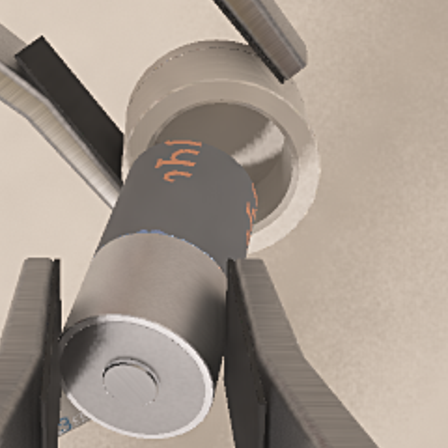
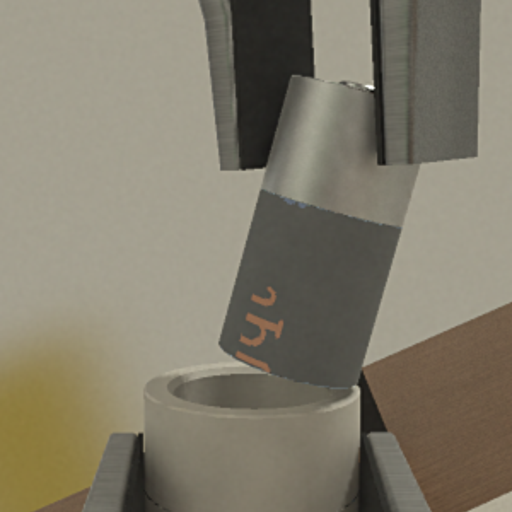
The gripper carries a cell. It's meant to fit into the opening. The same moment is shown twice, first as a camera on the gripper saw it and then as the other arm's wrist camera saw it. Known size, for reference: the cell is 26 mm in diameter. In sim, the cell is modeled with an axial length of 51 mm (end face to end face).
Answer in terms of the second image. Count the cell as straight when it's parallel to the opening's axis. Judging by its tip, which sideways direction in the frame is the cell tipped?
Left

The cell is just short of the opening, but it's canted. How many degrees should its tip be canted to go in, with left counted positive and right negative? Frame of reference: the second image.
-15°

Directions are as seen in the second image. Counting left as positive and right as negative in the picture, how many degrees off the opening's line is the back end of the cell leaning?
-15°

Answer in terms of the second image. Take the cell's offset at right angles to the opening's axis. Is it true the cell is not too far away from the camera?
Yes

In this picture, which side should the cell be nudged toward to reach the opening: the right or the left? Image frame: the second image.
It should be nudged toward the left.
